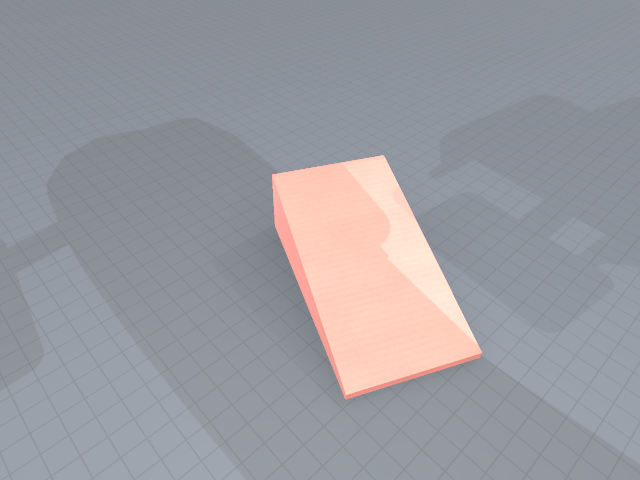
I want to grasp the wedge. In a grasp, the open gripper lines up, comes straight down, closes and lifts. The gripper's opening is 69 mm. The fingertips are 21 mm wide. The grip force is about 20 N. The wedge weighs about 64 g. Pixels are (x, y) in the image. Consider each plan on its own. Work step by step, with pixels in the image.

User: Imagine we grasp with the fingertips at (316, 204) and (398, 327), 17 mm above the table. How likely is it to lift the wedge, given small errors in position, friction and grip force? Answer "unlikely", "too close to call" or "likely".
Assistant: Way in: a finger hits the wedge at (332, 170).
Answer: unlikely

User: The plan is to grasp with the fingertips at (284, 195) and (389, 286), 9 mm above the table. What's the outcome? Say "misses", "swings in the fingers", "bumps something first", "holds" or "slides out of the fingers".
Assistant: Way in: a finger hits the wedge at (409, 269).
Answer: bumps something first
